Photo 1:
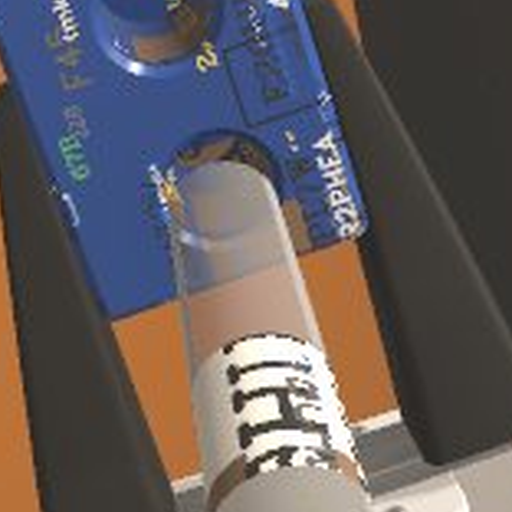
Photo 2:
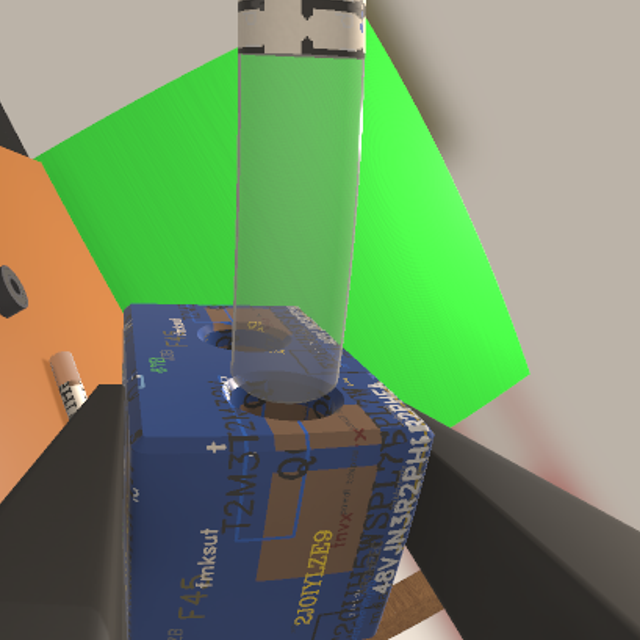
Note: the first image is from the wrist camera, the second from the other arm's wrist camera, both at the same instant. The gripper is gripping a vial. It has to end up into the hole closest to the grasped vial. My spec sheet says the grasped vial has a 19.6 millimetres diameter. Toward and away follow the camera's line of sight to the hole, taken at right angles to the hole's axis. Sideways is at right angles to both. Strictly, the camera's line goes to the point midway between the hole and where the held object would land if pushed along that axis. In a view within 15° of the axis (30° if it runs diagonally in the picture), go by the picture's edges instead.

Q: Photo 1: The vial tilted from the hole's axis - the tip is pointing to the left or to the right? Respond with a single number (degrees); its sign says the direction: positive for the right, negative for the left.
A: 4

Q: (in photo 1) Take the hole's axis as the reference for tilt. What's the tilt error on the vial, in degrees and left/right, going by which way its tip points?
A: 4° right

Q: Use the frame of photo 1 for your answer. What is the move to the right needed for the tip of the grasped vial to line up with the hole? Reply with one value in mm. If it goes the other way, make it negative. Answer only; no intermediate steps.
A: 0.9

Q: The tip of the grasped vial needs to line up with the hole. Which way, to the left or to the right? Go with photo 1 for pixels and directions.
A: Right

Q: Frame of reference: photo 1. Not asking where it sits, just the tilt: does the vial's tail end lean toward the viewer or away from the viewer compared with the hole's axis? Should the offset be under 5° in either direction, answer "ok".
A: Away

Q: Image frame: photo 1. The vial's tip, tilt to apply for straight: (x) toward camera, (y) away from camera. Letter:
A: y
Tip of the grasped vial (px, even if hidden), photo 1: (222, 209)
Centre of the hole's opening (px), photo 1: (220, 190)
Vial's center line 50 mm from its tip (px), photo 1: (258, 370)
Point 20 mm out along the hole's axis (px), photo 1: (235, 227)
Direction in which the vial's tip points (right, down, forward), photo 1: [-0.06, -0.47, 0.88]
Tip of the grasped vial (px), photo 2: (284, 377)
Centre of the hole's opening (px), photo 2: (283, 393)
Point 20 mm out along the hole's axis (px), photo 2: (294, 289)
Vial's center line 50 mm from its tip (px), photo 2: (300, 91)
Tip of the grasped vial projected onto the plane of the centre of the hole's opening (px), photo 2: (281, 397)
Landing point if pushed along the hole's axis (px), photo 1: (219, 202)

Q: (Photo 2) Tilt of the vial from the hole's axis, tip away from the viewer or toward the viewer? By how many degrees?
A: Away, 9°
